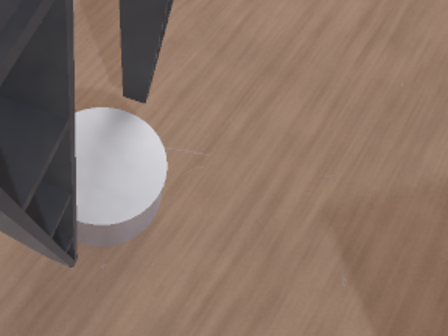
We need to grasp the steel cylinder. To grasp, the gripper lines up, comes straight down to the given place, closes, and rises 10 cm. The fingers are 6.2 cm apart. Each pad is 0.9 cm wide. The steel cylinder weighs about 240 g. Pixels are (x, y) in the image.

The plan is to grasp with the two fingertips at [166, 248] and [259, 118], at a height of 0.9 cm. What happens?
The fingers miss it, and close on air.
